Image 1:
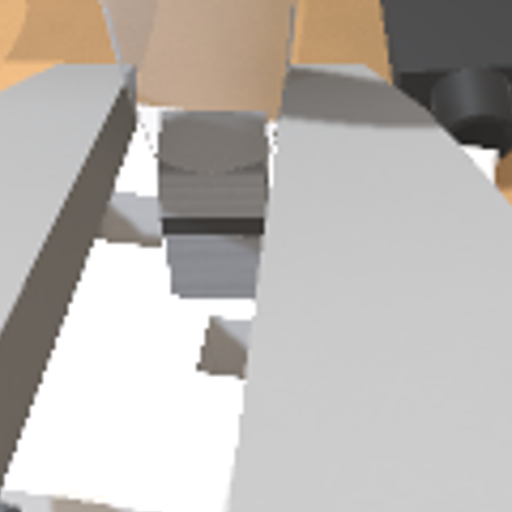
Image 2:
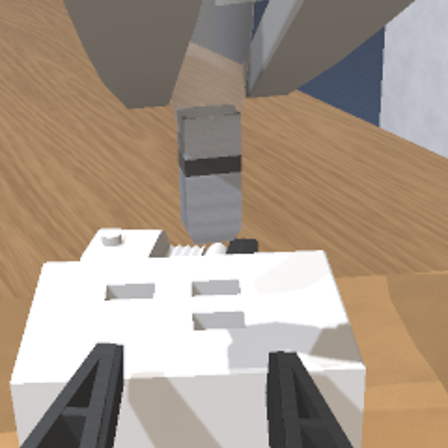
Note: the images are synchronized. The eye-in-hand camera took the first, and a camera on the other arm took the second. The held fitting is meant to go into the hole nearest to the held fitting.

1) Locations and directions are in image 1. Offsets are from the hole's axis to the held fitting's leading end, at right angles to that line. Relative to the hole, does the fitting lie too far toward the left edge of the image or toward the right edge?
It lies too far toward the left edge.
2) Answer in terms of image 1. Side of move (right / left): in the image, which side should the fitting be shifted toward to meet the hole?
Right
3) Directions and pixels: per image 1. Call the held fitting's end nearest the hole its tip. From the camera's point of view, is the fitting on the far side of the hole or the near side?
The near side
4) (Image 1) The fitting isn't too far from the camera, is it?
No, it isn't.
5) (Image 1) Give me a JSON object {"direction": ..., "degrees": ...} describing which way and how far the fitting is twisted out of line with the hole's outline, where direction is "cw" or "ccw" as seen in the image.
{"direction": "ccw", "degrees": 9}
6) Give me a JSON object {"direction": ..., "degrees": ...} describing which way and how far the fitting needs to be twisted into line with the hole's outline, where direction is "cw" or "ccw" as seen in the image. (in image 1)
{"direction": "cw", "degrees": 9}
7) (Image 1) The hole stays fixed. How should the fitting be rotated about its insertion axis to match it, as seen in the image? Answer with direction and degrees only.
clockwise 9 degrees
